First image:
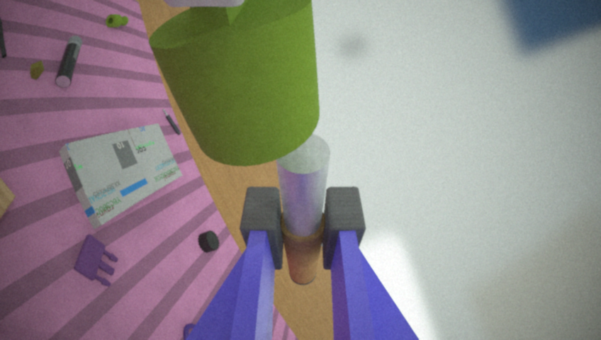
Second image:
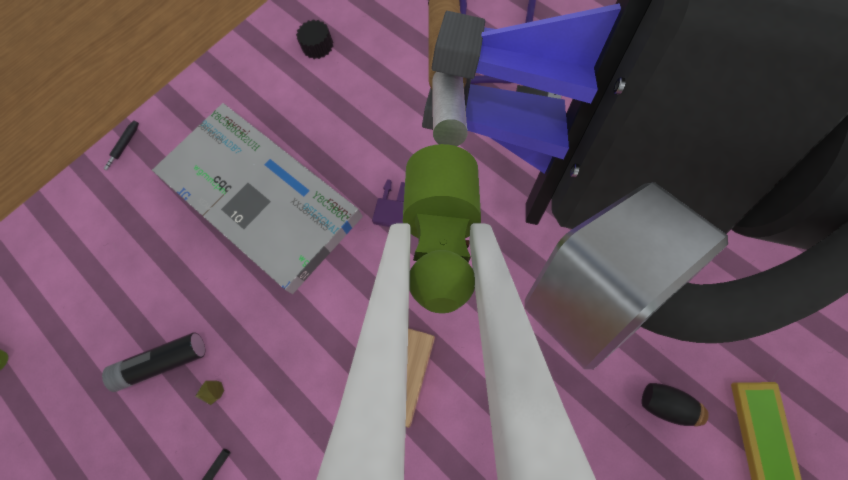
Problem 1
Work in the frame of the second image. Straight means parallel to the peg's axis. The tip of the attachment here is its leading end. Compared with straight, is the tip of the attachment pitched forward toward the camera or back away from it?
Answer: The tip is pitched forward toward the camera.
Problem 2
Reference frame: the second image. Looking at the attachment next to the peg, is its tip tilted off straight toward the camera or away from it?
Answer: Its tip is tilted off toward the camera.
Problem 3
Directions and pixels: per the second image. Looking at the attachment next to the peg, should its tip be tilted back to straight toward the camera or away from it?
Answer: Its tip should be tilted back away from the camera.
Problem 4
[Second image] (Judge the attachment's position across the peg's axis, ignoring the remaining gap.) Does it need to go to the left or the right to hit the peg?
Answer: right
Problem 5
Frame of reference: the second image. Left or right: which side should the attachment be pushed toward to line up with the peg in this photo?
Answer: right
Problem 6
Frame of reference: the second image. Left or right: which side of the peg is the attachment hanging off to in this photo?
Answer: left
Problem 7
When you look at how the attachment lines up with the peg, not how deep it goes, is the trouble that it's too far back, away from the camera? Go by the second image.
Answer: Yes
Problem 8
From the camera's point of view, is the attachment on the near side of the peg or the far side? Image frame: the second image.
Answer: The far side.
